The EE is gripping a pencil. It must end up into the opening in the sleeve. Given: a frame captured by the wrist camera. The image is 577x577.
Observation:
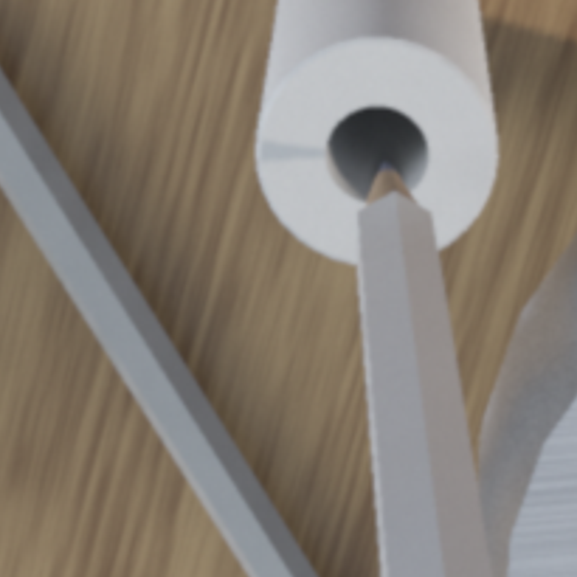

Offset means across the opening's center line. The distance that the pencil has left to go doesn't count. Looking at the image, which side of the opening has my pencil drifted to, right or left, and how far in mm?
Right, 0.8 mm
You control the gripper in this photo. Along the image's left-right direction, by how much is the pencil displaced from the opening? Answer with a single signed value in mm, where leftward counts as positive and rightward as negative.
-0.8 mm
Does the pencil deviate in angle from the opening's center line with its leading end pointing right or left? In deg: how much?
2 degrees left
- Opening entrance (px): [377, 155]
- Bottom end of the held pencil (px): [385, 165]
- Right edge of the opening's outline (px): [429, 155]
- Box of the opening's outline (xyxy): [325, 105, 429, 203]
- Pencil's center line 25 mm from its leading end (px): [398, 268]
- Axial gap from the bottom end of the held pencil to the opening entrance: 2.9 mm
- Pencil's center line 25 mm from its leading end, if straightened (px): [386, 265]
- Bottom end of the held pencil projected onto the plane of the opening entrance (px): [385, 155]
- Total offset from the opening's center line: 0.8 mm
